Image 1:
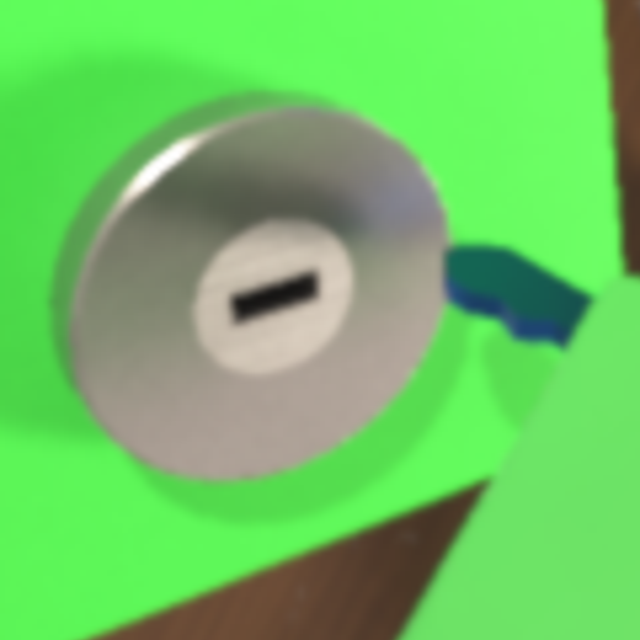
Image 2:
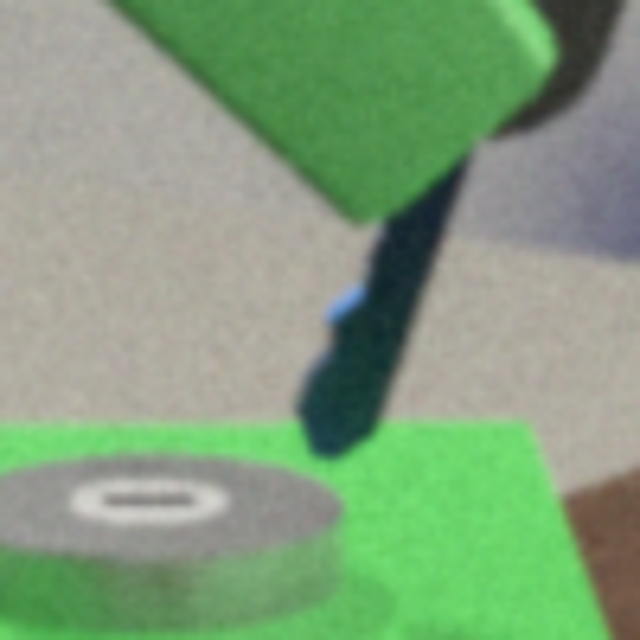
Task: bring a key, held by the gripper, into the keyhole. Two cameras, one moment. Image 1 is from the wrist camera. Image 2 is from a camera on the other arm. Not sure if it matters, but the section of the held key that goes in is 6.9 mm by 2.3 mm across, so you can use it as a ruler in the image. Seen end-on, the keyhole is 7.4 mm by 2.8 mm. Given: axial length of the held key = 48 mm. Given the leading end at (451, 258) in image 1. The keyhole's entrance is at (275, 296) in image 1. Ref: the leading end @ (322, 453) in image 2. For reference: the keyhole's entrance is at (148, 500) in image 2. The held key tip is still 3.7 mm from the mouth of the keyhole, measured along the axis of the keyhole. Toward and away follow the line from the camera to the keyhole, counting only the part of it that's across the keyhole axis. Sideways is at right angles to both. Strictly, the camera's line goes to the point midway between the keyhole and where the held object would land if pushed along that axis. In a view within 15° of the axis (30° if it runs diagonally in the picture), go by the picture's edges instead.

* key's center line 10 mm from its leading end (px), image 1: (533, 308)
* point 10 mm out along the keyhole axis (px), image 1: (322, 340)
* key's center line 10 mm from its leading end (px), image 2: (361, 337)
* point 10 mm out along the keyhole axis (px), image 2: (149, 374)
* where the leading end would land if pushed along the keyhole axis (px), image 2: (321, 499)
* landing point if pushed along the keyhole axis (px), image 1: (432, 244)

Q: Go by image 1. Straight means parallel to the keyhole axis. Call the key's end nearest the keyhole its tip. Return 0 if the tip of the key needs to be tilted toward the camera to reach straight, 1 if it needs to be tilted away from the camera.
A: 1

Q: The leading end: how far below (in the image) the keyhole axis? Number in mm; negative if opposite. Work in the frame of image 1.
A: -11

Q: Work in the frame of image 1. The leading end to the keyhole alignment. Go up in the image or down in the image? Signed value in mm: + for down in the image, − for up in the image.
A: 11

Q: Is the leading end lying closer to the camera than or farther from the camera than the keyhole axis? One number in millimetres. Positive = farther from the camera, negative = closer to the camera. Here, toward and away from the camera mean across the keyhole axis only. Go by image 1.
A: 8

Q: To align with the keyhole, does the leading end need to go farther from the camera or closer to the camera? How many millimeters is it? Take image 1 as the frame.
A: 8 mm closer

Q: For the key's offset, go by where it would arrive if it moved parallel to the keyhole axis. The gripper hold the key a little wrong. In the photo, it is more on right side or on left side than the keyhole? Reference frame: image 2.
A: Right side

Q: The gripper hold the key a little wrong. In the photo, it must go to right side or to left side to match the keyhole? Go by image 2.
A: Left side
